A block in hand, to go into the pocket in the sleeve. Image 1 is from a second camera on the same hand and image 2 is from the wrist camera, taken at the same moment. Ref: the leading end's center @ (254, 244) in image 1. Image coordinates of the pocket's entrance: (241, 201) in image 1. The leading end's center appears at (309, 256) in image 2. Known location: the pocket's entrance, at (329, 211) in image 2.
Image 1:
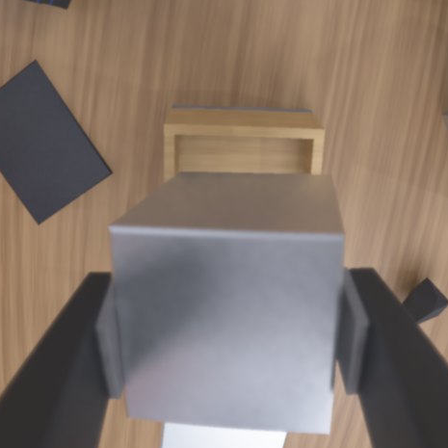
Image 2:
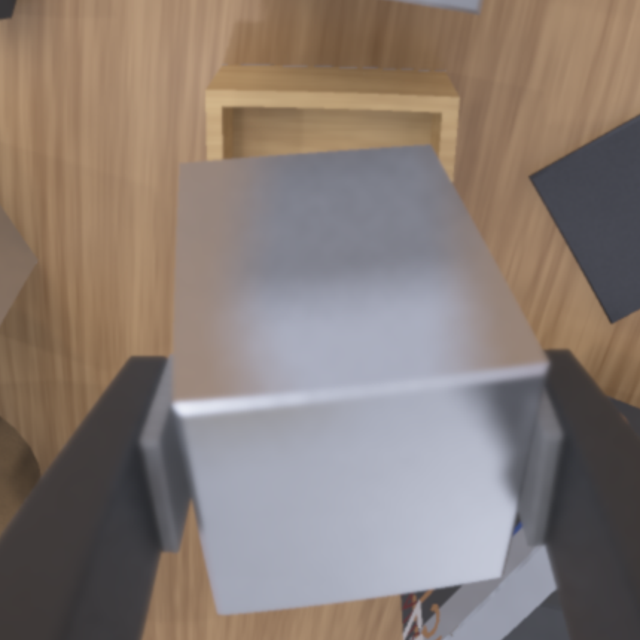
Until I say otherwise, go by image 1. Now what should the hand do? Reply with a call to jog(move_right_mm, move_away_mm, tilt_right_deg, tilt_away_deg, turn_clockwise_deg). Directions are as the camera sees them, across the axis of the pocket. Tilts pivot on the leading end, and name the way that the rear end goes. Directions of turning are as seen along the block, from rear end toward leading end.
jog(-2.1, -2.0, 8, 9, 3)
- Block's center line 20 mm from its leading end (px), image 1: (243, 278)
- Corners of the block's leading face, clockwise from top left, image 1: (184, 173), (328, 177), (322, 311), (188, 304)
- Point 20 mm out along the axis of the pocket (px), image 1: (244, 236)
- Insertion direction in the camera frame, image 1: [-0.02, -0.37, 0.93]
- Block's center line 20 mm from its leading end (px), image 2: (329, 350)
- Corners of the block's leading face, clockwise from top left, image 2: (185, 165), (424, 147), (414, 332), (208, 353)
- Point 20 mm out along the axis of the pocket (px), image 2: (326, 266)
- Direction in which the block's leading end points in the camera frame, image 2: [-0.17, -0.53, 0.83]
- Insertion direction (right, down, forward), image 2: [-0.02, -0.41, 0.91]
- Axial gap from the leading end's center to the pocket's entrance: 21 mm
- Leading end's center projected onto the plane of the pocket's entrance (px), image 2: (314, 200)
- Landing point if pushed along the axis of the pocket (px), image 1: (250, 208)
